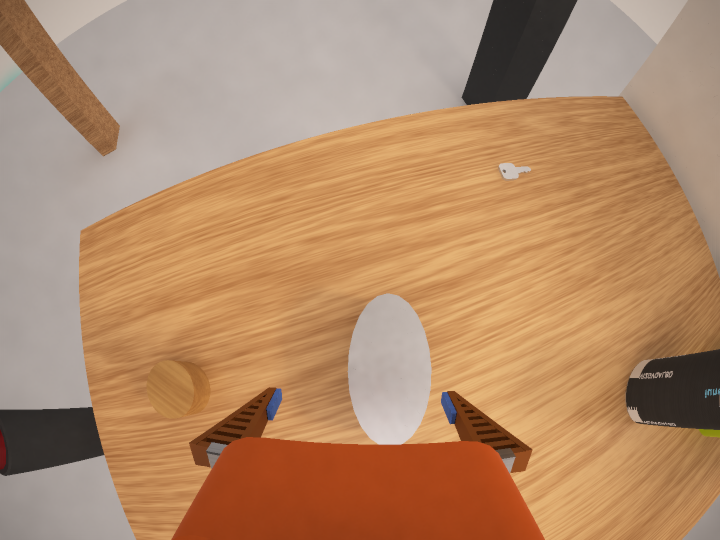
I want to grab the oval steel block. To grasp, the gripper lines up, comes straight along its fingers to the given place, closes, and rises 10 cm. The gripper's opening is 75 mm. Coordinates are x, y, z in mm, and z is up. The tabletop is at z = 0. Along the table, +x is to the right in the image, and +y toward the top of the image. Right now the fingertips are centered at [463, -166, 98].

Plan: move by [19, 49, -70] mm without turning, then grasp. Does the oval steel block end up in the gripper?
No

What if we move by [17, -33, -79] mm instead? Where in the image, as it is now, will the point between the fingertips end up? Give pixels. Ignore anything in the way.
[385, 431]

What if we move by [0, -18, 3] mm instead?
[361, 435]

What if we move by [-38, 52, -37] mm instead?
[298, 303]
